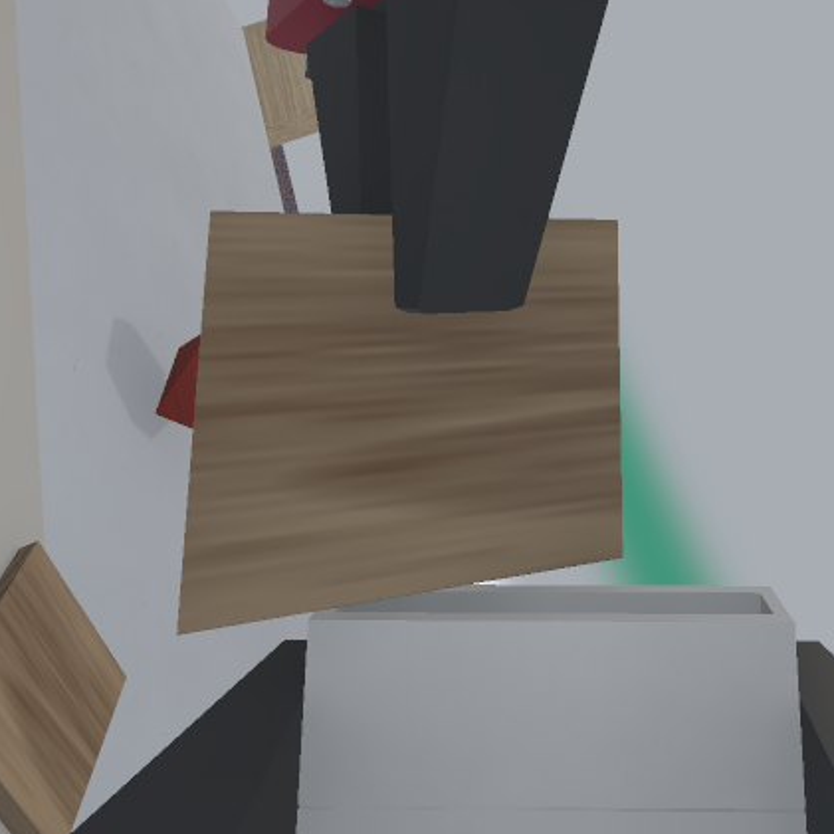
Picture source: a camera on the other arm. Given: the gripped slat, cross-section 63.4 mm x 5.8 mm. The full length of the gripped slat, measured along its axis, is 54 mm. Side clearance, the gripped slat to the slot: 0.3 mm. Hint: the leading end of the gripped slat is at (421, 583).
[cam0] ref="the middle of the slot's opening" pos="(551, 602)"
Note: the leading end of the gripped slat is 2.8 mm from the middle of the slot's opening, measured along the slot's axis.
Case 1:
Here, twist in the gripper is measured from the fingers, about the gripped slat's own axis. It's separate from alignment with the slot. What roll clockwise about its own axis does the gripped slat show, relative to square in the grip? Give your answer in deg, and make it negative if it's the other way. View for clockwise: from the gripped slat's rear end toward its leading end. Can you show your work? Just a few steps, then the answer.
Across its leading end, its midline runs from (180, 624) to (614, 551)
Square in the fingers, that would run from (181, 664) to (582, 529)
So it's rolled about 18° clockwise
Answer: 18

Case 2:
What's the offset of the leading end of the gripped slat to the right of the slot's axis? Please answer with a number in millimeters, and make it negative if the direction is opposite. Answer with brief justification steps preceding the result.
Leading end at (421, 583), slot at (551, 602)
Gap along the axis ≈ 2.8 mm
Pushed straight in, it lands at (421, 605)
Its miss has a component of 130.2 px to the left
Scale that way ≈ 6.79 px/mm
Offset = 130.2 / 6.79 = 19.2 mm
Answer: -19.2

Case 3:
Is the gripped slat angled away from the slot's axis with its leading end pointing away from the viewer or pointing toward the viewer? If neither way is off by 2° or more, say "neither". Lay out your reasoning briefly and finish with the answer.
If it were straight, the gripped slat would be seen about 67° from end-on
It's seen about 66° from end-on
Its rear end leans 67 - 66 = 1° toward the viewer, so its leading end points away from the viewer
Answer: neither

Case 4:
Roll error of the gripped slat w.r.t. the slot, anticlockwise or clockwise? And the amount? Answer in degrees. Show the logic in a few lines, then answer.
Across its leading end, its midline runs from (180, 624) to (614, 551)
Matched to the slot, that would run from (208, 582) to (635, 584)
So it's rolled about 21° anticlockwise
Answer: 21° anticlockwise
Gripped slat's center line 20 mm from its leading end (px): (425, 441)
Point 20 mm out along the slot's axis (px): (551, 458)
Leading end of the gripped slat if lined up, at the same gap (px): (551, 581)
